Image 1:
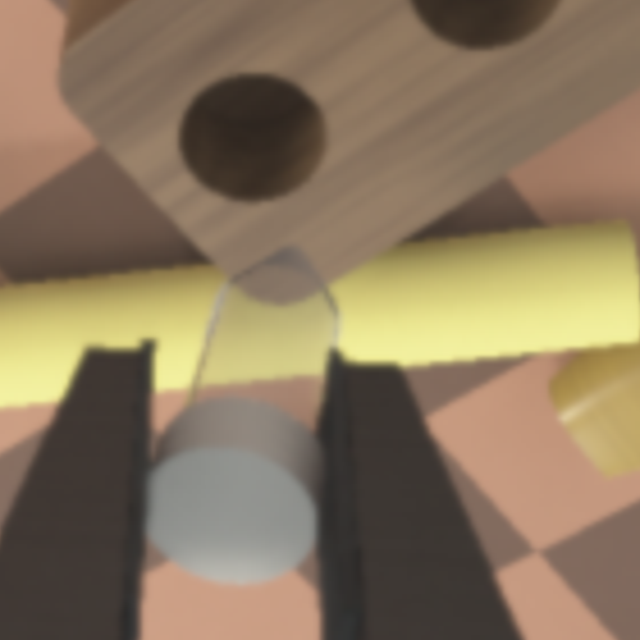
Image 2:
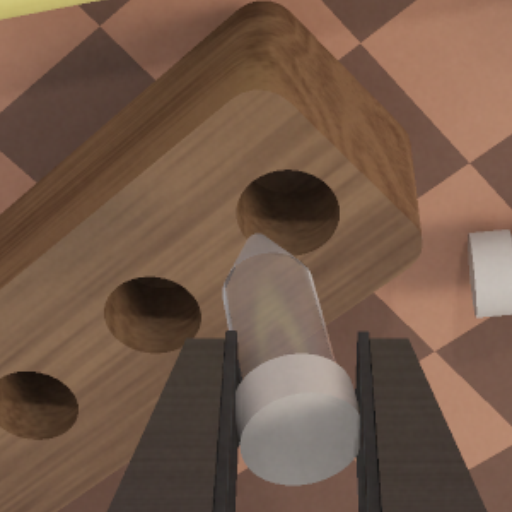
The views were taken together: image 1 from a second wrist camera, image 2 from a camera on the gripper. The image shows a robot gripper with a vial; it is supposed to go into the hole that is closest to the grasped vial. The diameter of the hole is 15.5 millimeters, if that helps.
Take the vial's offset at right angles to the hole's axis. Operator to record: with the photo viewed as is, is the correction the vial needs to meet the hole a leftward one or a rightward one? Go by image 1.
Leftward

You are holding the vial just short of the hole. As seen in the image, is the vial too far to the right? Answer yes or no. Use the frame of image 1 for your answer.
Yes

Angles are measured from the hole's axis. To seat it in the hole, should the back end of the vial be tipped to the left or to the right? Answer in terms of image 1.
right

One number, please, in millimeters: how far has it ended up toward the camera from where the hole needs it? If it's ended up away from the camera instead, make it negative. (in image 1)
-5.3 mm
